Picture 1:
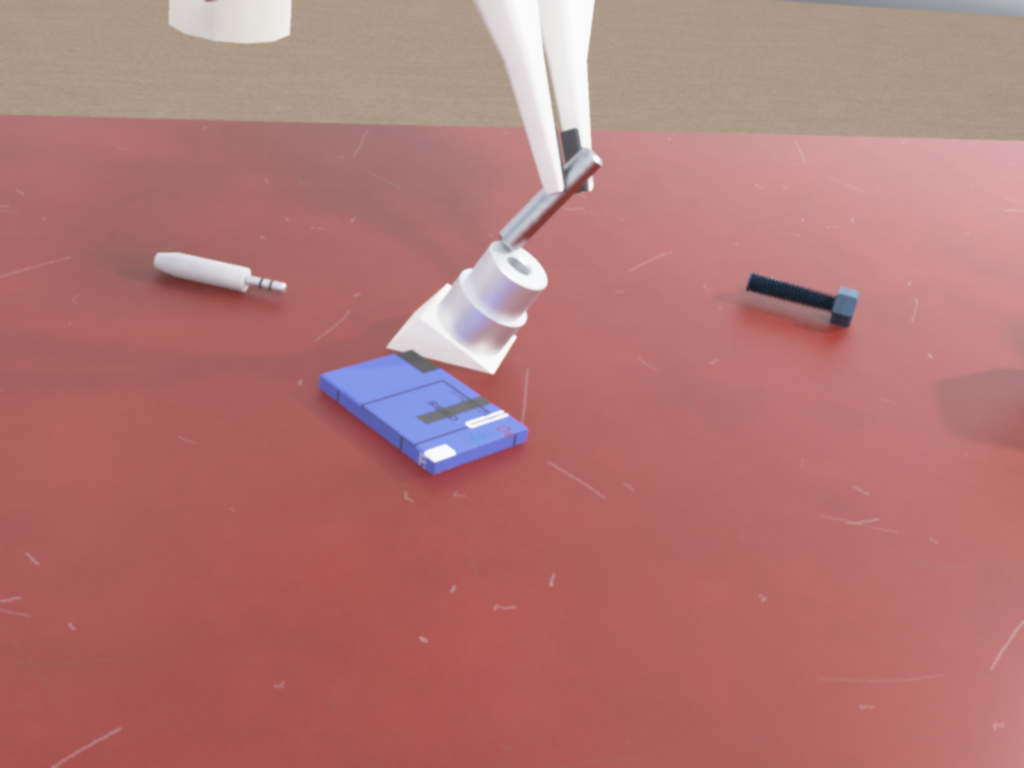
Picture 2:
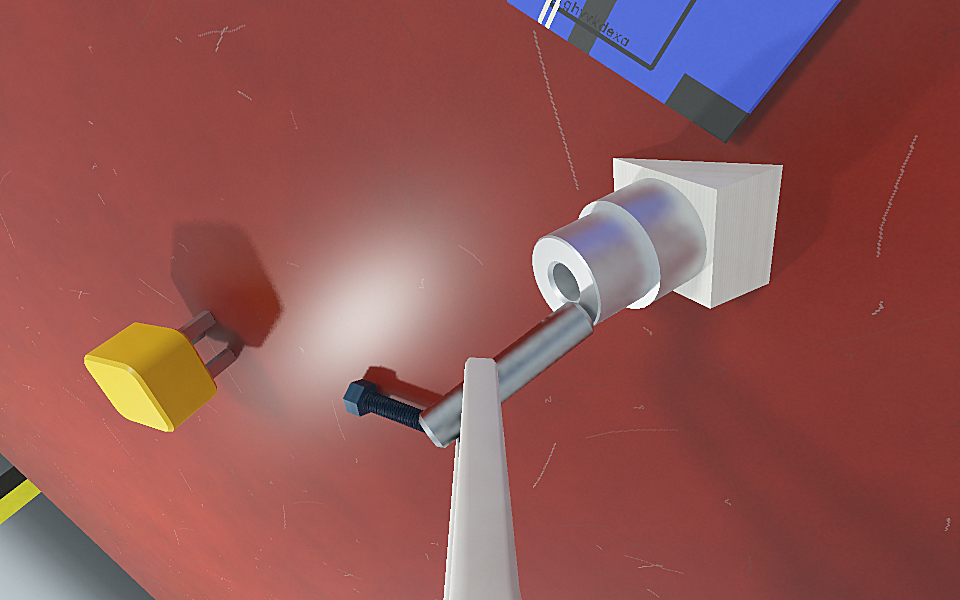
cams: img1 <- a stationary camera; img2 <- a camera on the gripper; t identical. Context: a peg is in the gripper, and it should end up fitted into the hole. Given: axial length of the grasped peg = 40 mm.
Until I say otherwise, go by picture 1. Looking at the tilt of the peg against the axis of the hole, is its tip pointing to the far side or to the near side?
Near side
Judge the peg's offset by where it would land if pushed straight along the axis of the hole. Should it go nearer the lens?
Yes
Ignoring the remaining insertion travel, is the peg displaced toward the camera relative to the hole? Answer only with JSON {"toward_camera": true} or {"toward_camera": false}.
{"toward_camera": false}
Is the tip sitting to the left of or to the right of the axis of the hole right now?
Left
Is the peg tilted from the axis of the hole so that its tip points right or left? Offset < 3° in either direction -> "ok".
Left
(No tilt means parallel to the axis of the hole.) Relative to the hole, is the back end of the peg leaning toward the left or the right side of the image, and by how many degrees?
Toward the right side, 6.6 degrees
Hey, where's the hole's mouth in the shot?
(519,264)
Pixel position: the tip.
(506,243)
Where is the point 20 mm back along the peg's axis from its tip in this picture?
(550,198)
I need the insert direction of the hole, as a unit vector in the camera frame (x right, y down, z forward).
[-0.56, 0.66, 0.50]
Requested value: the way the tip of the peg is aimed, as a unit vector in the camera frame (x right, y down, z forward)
[-0.70, 0.68, 0.21]
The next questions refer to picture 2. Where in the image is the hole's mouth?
(563,283)
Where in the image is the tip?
(583,314)
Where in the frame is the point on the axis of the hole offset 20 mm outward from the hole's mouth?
(486,325)
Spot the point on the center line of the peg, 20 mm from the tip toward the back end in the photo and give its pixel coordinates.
(506,373)
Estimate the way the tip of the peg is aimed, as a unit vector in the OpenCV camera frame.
[0.80, -0.59, 0.13]
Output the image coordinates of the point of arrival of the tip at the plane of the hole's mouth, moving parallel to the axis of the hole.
(587,312)
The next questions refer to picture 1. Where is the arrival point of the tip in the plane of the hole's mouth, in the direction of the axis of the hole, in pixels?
(504,246)
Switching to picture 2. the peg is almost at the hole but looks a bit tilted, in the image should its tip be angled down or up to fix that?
its tip should be angled down.
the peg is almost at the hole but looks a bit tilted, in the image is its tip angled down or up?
its tip is angled up.
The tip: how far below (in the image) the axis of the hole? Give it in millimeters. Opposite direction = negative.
8
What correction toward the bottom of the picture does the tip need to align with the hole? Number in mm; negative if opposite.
-8
